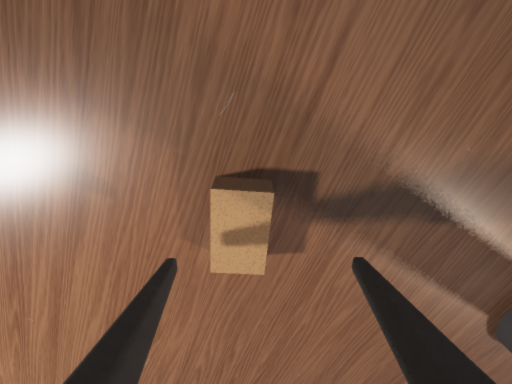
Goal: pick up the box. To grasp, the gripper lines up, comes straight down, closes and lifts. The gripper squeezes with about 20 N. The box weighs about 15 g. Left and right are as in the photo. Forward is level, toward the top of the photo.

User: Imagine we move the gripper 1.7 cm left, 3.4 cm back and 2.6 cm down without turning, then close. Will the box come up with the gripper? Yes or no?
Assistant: No

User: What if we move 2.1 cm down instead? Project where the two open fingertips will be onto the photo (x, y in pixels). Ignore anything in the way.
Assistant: (185, 243) and (340, 242)

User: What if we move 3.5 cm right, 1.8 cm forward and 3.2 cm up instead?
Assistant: (228, 280) and (459, 278)
